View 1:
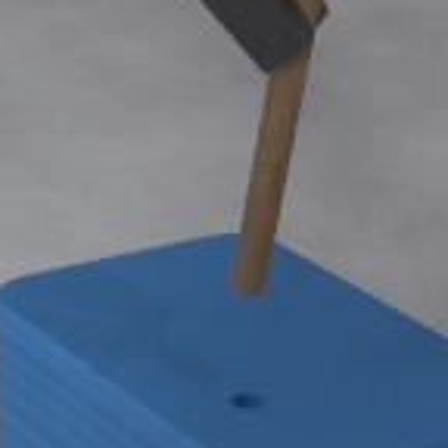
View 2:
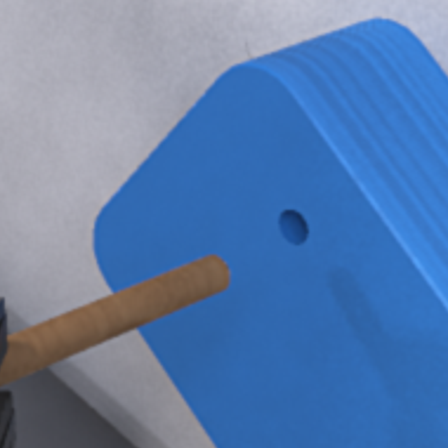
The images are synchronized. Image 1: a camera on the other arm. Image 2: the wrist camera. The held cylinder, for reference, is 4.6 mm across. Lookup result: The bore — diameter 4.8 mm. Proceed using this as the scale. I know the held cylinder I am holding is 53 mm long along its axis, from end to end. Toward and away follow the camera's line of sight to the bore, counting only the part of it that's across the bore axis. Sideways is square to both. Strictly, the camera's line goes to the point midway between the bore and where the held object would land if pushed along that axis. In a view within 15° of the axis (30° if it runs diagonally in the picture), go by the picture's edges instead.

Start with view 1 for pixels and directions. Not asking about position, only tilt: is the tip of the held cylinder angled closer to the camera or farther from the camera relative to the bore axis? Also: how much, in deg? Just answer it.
0.9 degrees farther
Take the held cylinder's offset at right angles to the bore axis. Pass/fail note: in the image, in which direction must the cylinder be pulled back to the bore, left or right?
Right
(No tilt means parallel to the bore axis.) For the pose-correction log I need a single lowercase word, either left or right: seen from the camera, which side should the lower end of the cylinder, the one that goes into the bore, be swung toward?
right
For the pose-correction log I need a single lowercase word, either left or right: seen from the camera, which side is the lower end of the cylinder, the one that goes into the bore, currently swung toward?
left
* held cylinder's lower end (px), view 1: (246, 292)
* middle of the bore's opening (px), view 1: (248, 401)
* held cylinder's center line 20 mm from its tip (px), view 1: (274, 145)
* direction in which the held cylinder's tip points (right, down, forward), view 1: [-0.18, 0.81, 0.56]
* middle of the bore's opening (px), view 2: (293, 227)
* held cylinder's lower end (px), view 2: (221, 270)
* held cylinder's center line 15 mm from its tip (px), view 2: (122, 312)
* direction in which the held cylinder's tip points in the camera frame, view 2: [0.71, -0.24, 0.66]
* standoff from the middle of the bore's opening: 1.55 cm
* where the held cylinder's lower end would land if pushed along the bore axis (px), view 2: (300, 229)
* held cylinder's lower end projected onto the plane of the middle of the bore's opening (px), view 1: (240, 400)
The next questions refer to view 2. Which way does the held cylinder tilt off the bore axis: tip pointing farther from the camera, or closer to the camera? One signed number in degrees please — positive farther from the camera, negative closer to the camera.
-5.8
